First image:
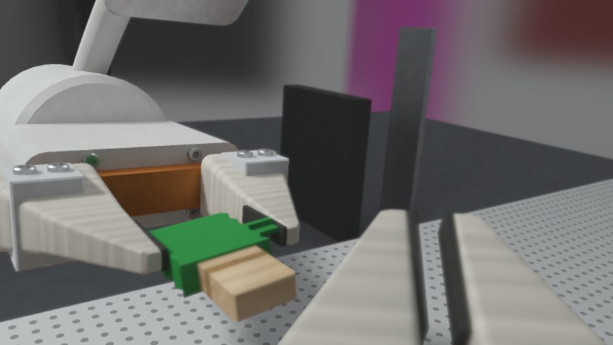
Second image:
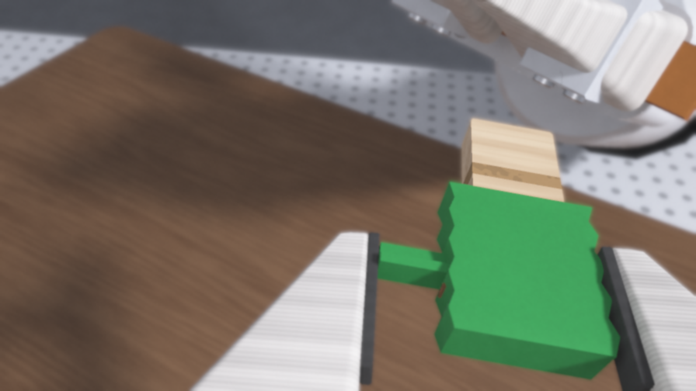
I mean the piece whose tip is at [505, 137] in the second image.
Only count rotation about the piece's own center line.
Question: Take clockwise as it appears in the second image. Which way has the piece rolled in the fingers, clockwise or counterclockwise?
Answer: Clockwise
